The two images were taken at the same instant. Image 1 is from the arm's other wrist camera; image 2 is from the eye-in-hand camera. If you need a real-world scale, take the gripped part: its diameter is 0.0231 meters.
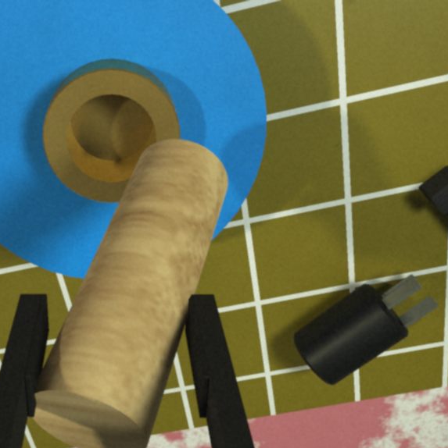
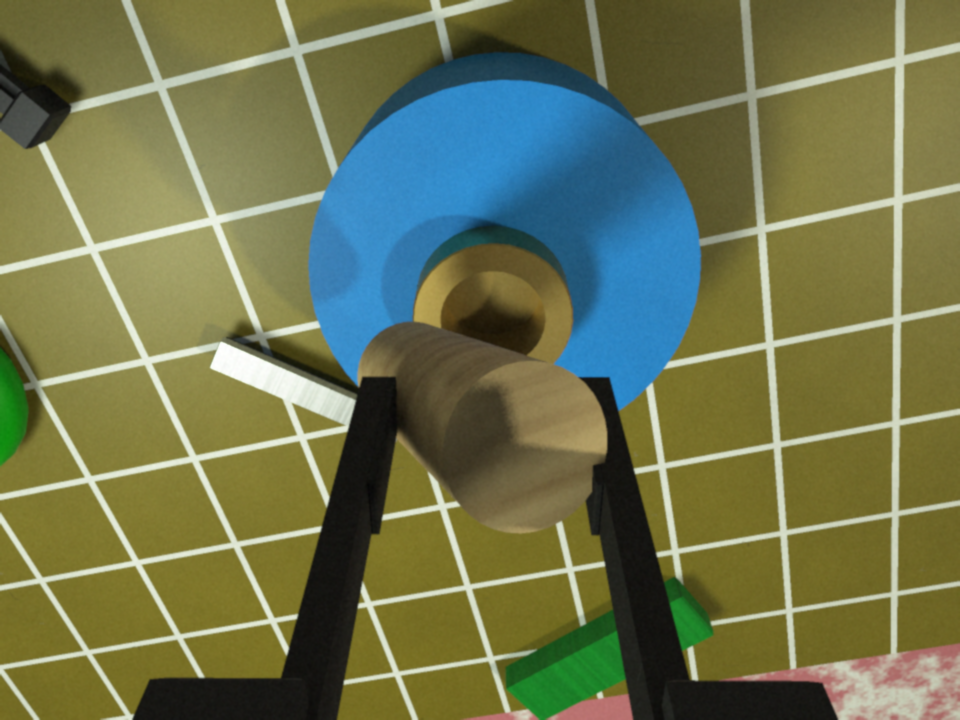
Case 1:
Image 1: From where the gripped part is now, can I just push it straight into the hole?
No. Tilt the gripped part's rear end 20 degrees to the right and 18 degrees nearer to the camera, pivoting on its tip. Move the gripped part 1.76 cm to the left and 0.26 cm nearer to the camera. Then push it straight in.
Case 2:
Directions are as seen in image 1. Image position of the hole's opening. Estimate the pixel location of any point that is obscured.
(111, 139)
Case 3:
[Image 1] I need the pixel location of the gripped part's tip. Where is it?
(181, 177)
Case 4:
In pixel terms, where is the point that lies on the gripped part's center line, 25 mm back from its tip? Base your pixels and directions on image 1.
(154, 248)
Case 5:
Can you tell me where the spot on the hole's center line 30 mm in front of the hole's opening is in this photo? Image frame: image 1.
(110, 177)
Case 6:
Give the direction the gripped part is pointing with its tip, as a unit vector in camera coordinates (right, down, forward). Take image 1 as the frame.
[0.31, -0.74, 0.60]
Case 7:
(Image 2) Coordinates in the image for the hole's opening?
(492, 320)
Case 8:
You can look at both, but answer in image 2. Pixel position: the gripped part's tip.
(411, 375)
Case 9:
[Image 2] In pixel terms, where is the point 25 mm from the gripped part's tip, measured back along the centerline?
(440, 393)
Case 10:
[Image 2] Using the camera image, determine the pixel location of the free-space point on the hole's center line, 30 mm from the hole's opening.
(494, 380)
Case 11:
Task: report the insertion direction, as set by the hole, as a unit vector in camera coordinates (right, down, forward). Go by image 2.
[0.01, -0.47, 0.88]
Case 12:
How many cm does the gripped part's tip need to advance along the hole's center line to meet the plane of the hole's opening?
2.86 cm
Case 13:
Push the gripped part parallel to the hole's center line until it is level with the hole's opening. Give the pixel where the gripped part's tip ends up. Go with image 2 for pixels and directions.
(420, 318)
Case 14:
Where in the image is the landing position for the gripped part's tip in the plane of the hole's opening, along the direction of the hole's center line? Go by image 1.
(173, 141)
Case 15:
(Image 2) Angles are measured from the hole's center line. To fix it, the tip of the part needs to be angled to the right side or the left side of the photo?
It needs to be angled to the right side.
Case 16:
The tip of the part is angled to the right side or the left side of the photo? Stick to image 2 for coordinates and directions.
It is angled to the left side.
